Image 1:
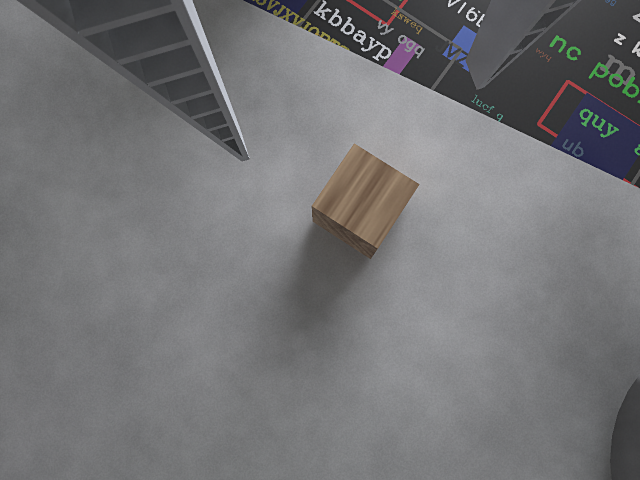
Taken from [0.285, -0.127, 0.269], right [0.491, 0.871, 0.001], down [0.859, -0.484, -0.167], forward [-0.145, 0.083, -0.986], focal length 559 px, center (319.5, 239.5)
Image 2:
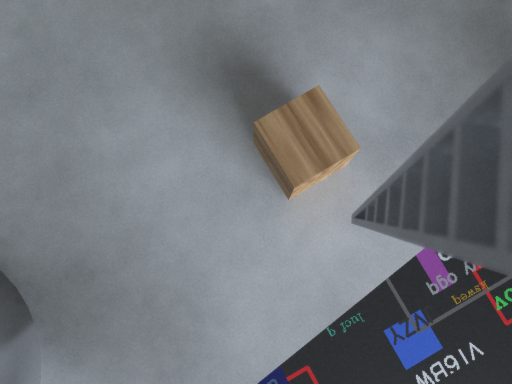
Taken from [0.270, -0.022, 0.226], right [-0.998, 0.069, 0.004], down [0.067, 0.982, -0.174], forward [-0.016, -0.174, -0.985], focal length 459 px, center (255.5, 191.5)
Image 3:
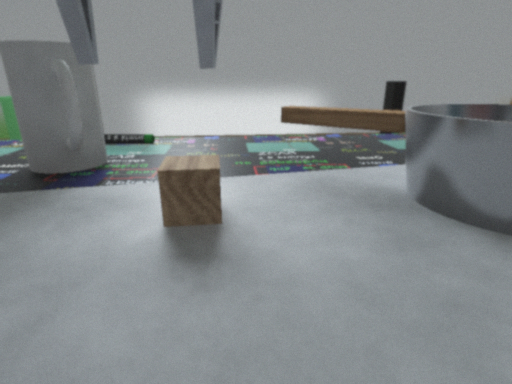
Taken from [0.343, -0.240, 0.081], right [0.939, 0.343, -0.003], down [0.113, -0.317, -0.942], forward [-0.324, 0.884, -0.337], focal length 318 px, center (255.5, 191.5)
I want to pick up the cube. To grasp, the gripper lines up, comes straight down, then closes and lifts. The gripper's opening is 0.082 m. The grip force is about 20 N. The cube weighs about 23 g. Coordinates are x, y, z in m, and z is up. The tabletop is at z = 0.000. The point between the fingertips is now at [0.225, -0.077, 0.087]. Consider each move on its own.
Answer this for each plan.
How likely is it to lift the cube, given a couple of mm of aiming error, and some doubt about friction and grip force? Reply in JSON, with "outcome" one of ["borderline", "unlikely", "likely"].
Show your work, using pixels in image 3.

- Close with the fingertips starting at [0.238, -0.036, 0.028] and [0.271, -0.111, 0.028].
Open fingertips: [216, 155] and [208, 193]
Their height above the table: 0.028 m
Way in: clear.
The fingers overlap it by 0.006 m from their tips.
Width at the pads: 0.033 m
Once gripped, the pads press on it head-on.
Weight: about 23 g
Center of mass: [192, 188], 0.014 m horizontally from the middle of where it's gripped
The pads can hold that.
Answer: {"outcome": "likely"}

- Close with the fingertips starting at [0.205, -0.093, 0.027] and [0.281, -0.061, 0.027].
Open fingertips: [125, 172] and [260, 169]
Their height above the table: 0.027 m
Way in: clear.
The fingers overlap it by 0.007 m from their tips.
Width at the pads: 0.034 m
Once gripped, the pads press on it head-on.
Weight: about 23 g
Center of mass: [192, 188], 0.003 m horizontally from the middle of where it's gripped
The pads can hold that.
Answer: {"outcome": "likely"}

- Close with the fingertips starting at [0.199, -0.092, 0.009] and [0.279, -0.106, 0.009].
Open fingertips: [122, 199] and [228, 227]
Their height above the table: 0.009 m
Way in: clear.
The fingers overlap it by 0.025 m from their tips.
They meet a corner or a slope.
That's too steep for friction to hold.
Answer: {"outcome": "unlikely"}
